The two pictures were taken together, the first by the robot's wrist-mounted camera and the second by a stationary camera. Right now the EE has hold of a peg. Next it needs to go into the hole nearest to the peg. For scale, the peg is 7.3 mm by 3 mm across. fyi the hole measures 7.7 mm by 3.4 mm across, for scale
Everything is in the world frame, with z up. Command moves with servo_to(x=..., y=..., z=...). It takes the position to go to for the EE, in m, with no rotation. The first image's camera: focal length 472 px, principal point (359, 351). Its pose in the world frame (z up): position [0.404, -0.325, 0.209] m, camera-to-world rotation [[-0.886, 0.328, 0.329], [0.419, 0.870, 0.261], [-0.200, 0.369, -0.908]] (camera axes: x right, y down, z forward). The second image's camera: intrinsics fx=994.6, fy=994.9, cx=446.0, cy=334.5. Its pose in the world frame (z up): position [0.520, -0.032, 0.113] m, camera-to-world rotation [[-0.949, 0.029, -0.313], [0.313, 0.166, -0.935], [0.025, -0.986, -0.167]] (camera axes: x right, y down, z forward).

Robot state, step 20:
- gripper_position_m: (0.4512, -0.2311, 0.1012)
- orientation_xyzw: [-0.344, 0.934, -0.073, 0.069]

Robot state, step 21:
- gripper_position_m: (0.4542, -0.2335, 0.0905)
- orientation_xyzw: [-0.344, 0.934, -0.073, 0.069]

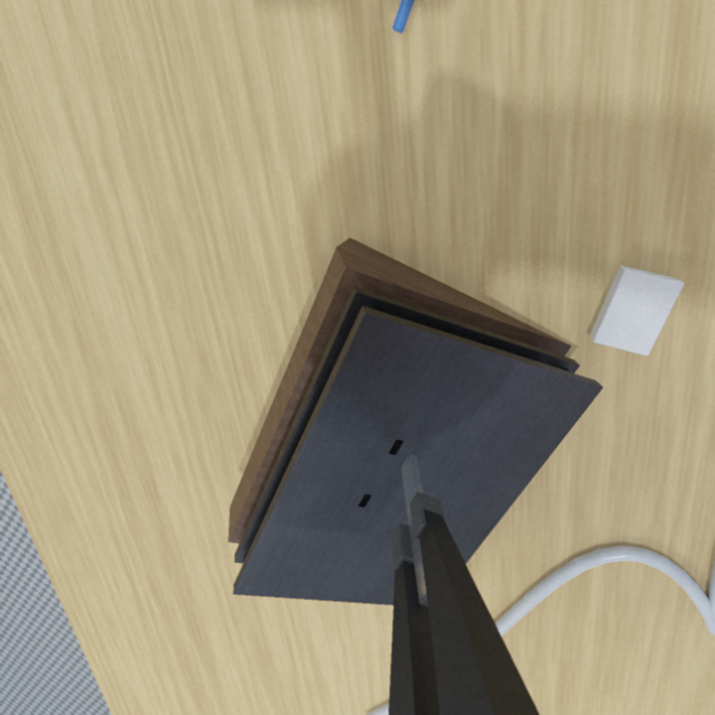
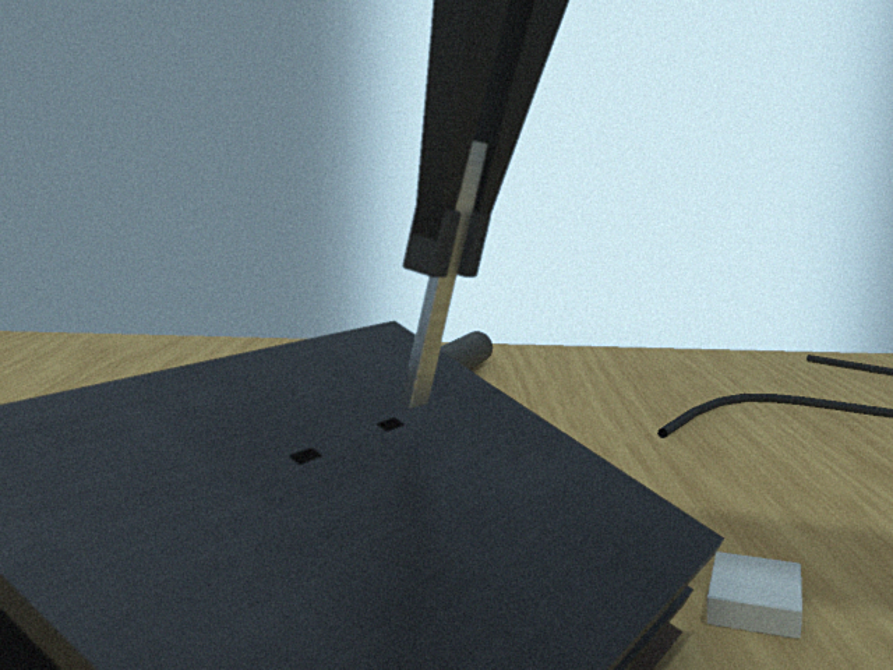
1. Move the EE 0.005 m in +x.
servo_to(x=0.4592, y=-0.2335, z=0.0905)

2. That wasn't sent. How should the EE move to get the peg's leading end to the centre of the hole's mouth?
servo_to(x=0.4582, y=-0.2378, z=0.0849)
